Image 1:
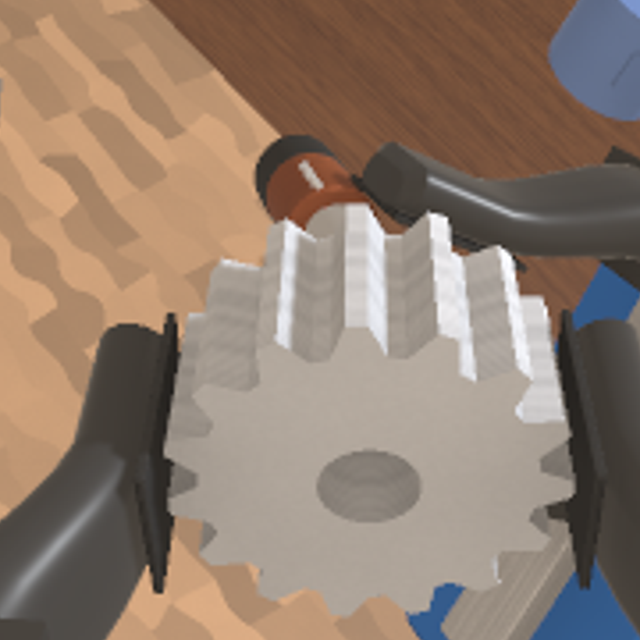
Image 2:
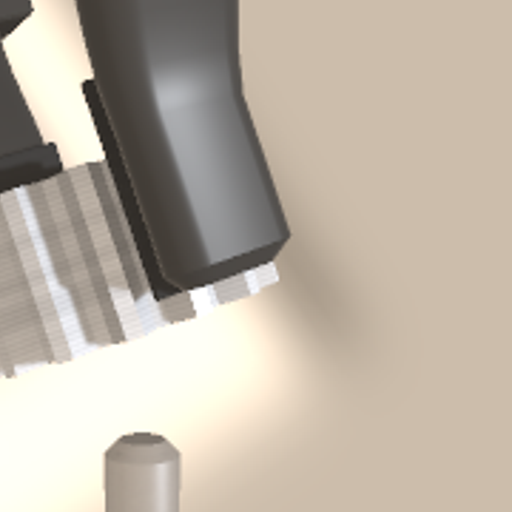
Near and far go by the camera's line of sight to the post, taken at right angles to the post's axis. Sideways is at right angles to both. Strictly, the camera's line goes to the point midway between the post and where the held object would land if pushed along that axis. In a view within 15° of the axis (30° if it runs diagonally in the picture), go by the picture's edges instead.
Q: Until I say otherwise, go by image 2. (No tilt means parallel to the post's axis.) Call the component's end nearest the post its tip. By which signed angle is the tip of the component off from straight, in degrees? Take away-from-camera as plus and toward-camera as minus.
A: -6°
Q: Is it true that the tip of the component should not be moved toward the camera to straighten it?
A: Yes
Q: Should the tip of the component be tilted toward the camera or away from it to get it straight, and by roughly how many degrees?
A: Away from the camera, 6°
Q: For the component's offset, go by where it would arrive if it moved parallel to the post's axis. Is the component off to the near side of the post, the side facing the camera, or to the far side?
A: far
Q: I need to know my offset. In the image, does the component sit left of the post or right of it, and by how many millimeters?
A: Left of it, 1.6 mm
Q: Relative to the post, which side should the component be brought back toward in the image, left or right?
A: Right
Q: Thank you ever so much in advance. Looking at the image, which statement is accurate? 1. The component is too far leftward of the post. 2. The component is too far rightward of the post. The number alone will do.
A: 1
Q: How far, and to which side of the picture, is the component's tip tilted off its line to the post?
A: 19° to the right
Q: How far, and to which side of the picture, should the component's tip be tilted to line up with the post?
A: 19° to the left
